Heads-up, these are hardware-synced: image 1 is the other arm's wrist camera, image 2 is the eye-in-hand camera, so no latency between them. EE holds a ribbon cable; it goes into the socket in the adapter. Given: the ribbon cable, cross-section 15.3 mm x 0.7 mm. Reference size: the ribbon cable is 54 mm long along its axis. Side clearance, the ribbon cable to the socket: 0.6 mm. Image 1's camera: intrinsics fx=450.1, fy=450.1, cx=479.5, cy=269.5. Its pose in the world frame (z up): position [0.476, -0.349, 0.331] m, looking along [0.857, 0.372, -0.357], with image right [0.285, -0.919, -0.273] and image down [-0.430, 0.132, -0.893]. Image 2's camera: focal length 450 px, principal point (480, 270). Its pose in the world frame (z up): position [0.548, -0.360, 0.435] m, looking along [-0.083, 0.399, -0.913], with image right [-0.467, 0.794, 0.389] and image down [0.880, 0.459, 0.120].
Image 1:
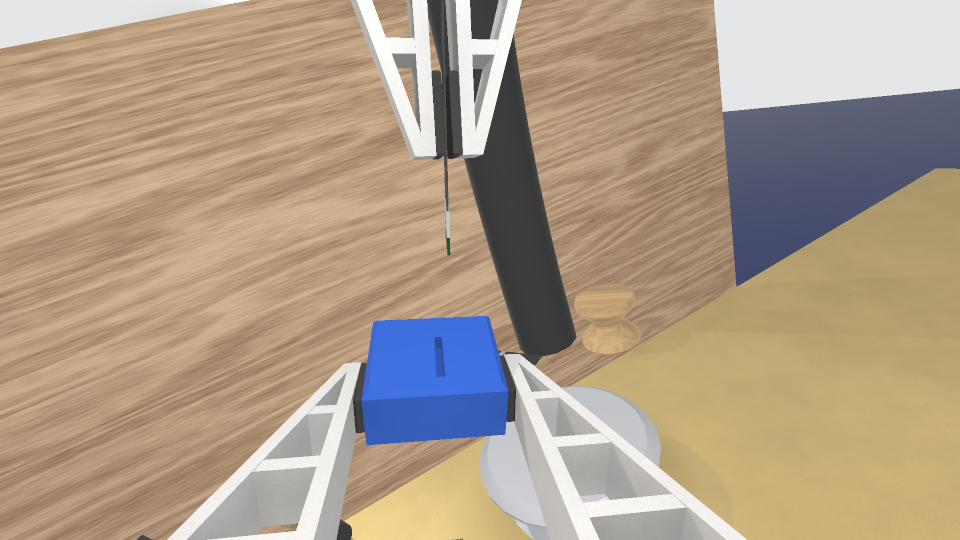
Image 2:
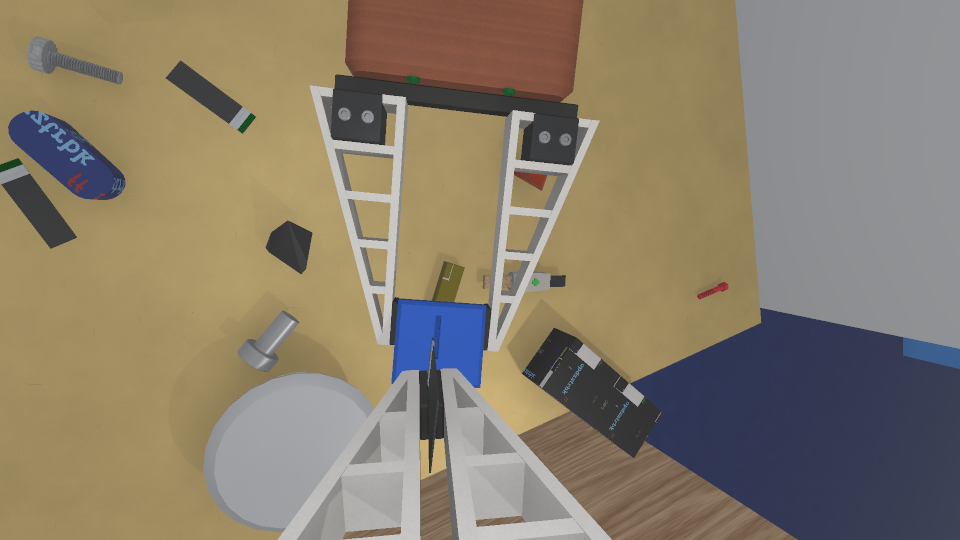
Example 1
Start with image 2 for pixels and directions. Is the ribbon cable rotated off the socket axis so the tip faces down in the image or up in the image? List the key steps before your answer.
Tip at (430, 361)
50 mm back along its center line: (433, 429)
If it were straight, that would be at (432, 401)
The difference has a component of 28.1 px down in the image
At about 4.8 px/mm, that's 28.1 / 4.8 = 5.9 mm
Its rear end leans asin(5.9 / 50) = 7° that way, so its tip points up in the image
=> Up
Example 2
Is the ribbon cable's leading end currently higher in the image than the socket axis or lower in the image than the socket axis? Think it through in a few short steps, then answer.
Tip at (430, 361), socket at (436, 337)
Gap along the axis ≈ 29.3 mm
Pushed straight in, it lands at (429, 348)
Its miss has a component of 10.6 px down in the image
Scale that way ≈ 2.61 px/mm
Offset = 10.6 / 2.61 = 4.1 mm
=> Lower
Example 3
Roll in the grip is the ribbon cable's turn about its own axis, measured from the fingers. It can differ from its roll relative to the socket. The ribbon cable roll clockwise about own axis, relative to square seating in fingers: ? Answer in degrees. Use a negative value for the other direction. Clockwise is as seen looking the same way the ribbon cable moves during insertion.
7
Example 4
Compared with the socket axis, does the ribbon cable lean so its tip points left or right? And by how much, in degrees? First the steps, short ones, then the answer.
Tip at (430, 361)
50 mm back along its center line: (433, 429)
If it were straight, that would be at (432, 401)
The difference has a component of 1.5 px right
At about 4.79 px/mm, that's 1.5 / 4.79 = 0.3 mm
Its rear end leans asin(0.3 / 50) = 0° that way
=> 0 degrees
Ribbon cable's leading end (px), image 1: (447, 245)
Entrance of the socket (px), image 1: (439, 354)
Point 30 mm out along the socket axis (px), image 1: (438, 250)
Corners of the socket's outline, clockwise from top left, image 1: (434, 336), (441, 336), (444, 375), (437, 376)
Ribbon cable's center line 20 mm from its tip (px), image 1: (445, 159)
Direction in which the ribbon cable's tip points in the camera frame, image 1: [0.00, 0.94, 0.35]
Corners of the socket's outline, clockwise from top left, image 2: (436, 315), (440, 316), (437, 358), (432, 358)
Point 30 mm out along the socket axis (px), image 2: (439, 348)
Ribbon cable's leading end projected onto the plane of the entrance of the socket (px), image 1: (448, 344)
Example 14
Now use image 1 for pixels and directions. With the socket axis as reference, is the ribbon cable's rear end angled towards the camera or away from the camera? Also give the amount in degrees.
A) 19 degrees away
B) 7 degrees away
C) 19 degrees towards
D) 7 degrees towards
B
